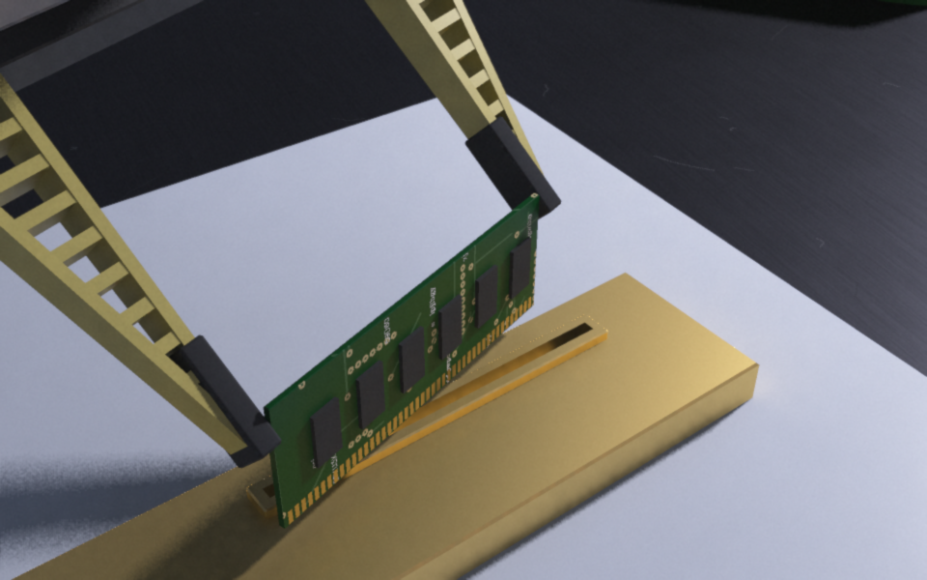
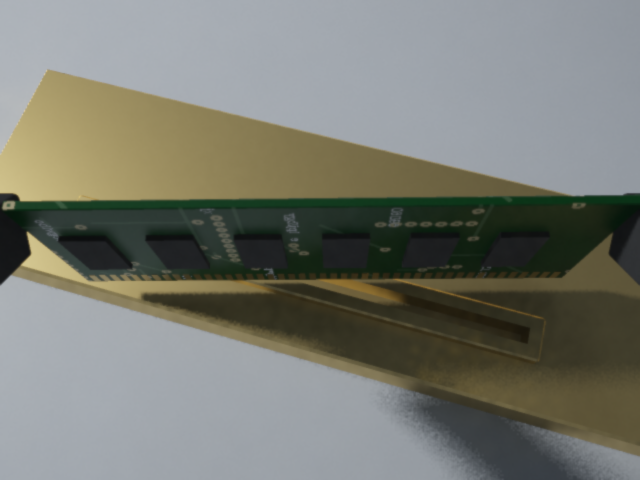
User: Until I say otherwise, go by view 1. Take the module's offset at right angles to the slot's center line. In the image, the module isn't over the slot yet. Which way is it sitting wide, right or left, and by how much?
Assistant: Left, 4.8 mm
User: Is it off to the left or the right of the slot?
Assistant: left
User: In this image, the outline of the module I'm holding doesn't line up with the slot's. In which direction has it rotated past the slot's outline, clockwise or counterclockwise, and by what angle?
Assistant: Counterclockwise, 16°.
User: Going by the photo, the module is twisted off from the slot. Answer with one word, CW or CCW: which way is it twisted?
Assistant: CCW
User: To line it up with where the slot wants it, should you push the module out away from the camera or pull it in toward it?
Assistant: Push out
